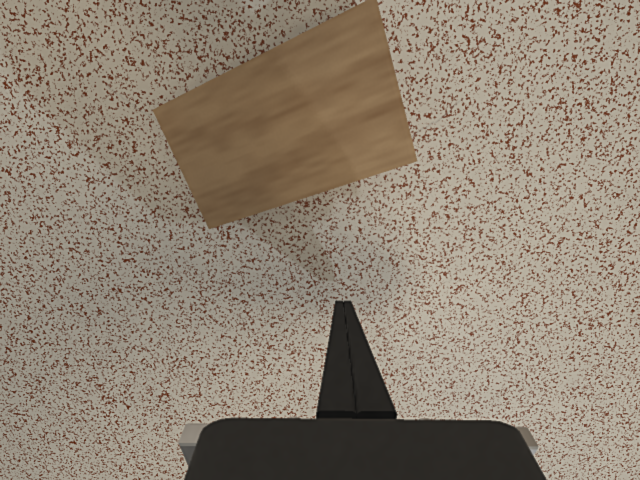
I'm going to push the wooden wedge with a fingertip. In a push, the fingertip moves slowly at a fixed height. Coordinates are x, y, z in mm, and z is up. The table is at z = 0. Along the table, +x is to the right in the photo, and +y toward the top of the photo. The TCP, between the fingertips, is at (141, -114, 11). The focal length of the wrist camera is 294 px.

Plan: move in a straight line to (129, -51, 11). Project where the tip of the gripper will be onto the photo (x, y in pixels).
(316, 170)

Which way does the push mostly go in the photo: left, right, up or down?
up

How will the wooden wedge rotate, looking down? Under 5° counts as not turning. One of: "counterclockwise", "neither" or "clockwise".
neither

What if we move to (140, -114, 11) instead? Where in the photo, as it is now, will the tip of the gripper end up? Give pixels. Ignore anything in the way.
(340, 305)

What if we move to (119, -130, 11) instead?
(297, 334)
